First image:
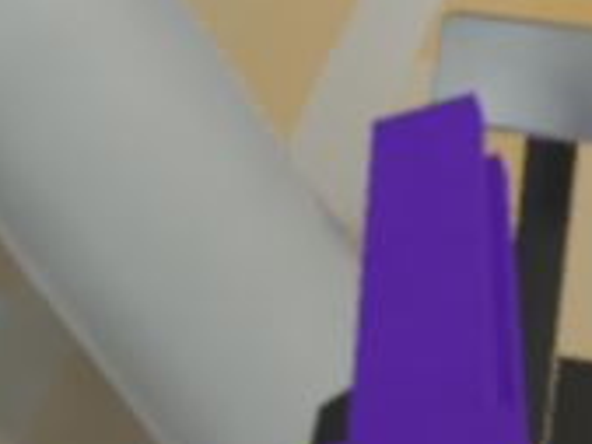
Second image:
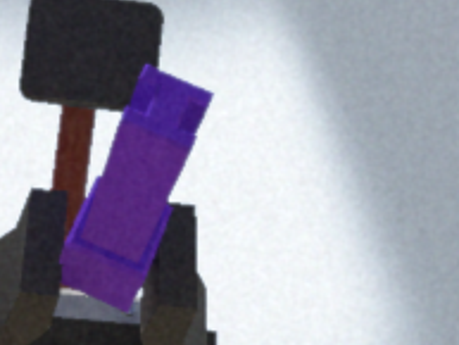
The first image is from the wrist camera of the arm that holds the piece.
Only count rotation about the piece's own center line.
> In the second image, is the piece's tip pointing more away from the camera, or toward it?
toward
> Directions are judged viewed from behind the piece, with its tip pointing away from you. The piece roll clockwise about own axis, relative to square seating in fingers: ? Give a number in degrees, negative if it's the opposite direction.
-19
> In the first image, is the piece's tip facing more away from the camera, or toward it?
away
